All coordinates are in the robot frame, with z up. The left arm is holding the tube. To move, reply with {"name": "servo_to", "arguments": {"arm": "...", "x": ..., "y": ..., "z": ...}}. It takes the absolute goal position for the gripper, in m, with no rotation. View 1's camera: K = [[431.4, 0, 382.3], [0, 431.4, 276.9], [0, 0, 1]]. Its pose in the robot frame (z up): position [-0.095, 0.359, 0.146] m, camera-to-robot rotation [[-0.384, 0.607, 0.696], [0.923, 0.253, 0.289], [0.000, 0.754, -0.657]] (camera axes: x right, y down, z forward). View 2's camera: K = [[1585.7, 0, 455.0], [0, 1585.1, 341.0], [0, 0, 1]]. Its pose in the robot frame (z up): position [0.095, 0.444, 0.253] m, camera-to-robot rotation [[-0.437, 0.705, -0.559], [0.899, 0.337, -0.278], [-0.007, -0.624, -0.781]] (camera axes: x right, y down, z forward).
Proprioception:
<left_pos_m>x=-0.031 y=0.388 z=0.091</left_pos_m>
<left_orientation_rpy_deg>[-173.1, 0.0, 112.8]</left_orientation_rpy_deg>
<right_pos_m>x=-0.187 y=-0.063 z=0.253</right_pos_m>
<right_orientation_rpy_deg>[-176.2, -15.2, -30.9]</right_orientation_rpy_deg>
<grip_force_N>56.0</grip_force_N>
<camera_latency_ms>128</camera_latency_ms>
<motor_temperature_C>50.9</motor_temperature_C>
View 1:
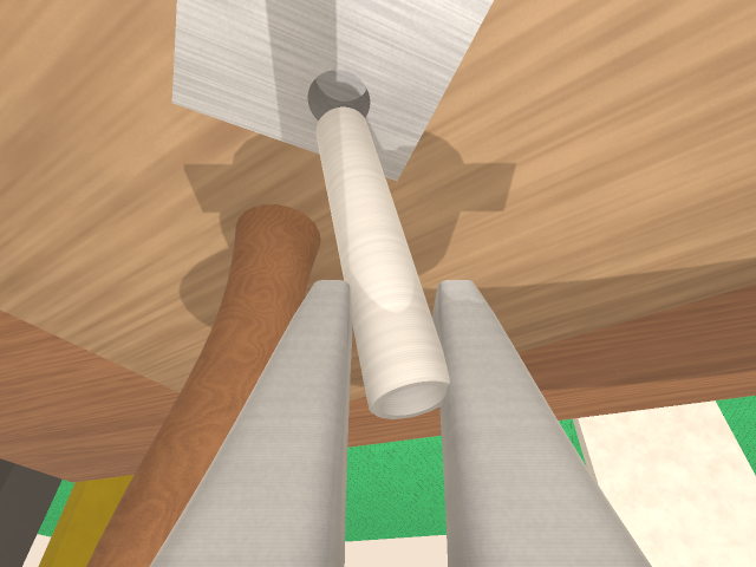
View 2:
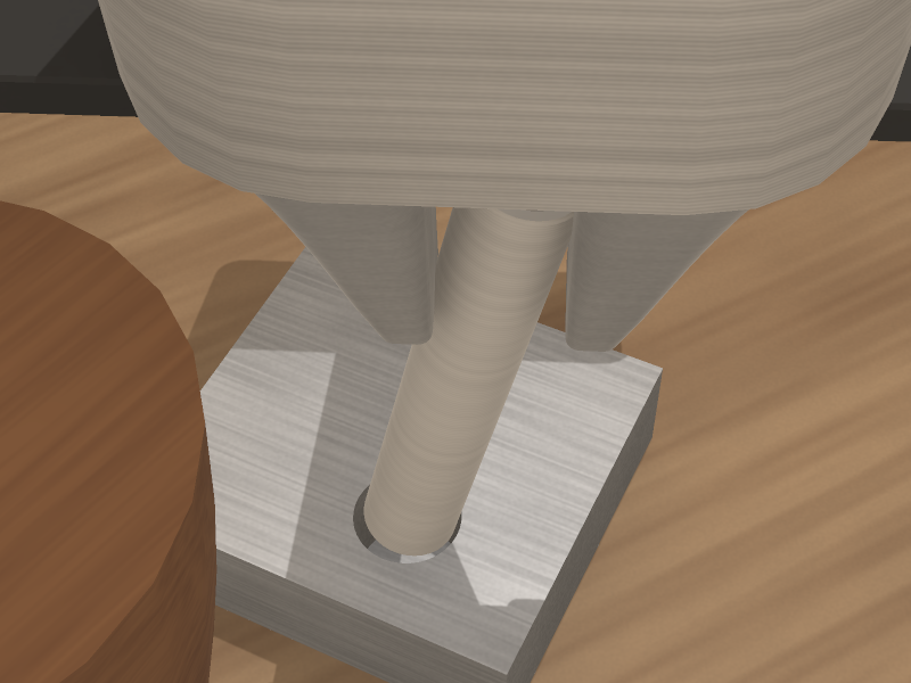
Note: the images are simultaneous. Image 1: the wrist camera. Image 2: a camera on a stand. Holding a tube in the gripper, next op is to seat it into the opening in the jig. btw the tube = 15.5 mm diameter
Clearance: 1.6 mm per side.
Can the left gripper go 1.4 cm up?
{"name": "servo_to", "arguments": {"arm": "left", "x": -0.031, "y": 0.388, "z": 0.105}}
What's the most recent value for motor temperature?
50.9 C
